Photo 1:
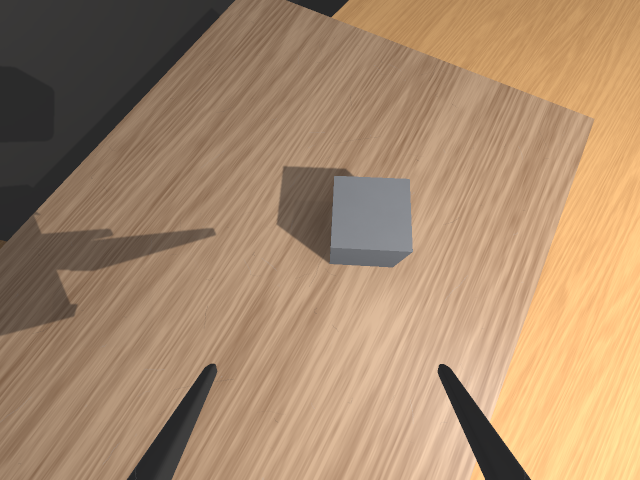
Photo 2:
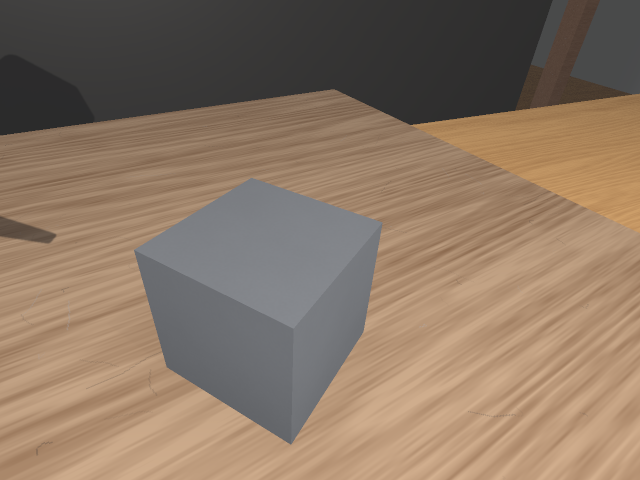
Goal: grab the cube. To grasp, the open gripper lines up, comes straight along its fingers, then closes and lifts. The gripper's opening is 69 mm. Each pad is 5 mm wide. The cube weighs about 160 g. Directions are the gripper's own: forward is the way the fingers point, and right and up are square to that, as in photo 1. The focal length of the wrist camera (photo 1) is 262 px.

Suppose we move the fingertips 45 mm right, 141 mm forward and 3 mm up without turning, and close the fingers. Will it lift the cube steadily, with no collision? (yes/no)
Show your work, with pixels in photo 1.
Open fingertips: (338, 216) and (425, 215)
Their height above the table: 35 mm
Way in: a finger hits the cube at (338, 231).
Answer: no

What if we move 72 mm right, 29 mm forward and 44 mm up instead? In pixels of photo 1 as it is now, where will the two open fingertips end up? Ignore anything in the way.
(433, 205) and (637, 203)

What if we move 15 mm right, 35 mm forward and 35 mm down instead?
(286, 359) and (430, 360)

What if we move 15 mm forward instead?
(232, 332) and (421, 332)

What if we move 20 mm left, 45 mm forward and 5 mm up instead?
(208, 278) and (356, 278)
